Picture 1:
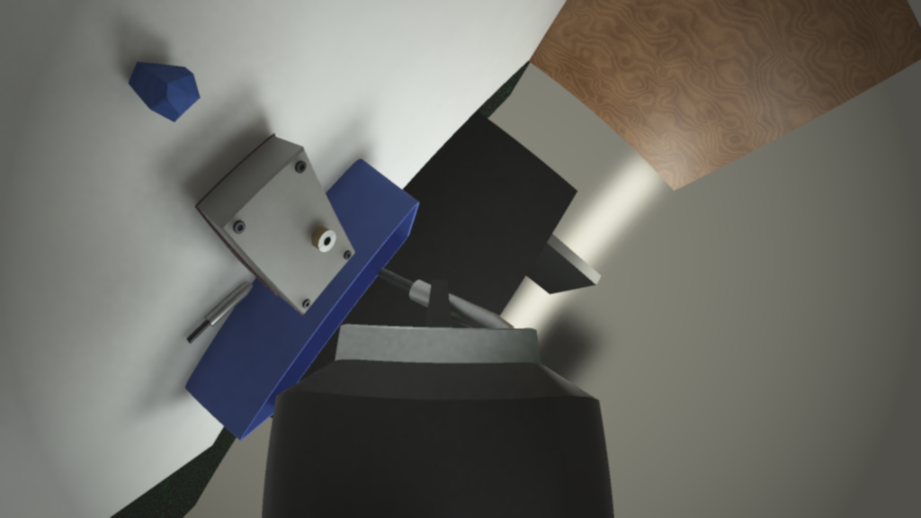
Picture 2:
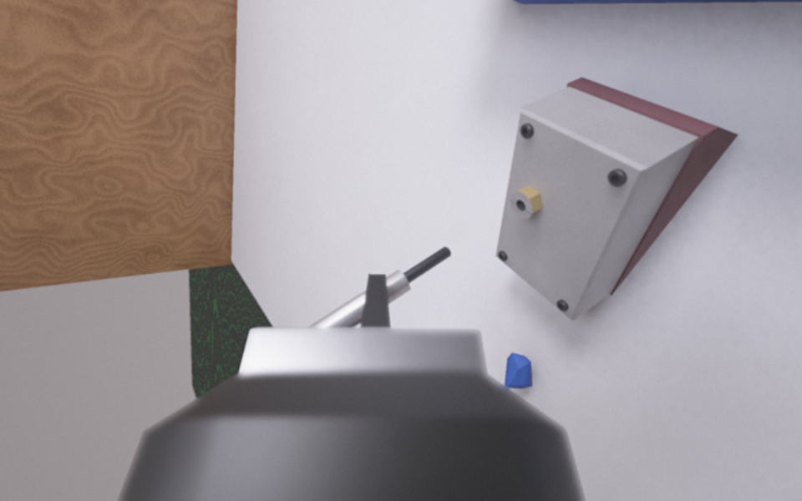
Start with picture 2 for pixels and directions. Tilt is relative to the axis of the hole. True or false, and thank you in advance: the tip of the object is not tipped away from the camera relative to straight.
True
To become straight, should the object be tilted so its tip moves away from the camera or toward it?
It should be tilted so its tip moves away from the camera.
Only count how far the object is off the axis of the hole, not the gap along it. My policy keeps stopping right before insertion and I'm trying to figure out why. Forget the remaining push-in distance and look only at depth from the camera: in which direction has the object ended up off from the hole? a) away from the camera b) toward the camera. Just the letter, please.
a
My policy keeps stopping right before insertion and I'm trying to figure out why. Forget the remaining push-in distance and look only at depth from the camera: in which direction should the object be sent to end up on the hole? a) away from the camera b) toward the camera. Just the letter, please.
b
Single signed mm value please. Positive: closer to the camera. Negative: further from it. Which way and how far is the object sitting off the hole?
-1.0
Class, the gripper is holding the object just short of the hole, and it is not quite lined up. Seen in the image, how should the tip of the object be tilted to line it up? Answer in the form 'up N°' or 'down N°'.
down 4°
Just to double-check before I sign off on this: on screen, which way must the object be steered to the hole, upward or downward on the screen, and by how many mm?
Upward, 1.4 mm
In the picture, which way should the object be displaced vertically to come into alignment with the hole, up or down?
Up
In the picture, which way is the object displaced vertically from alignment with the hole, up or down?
Down
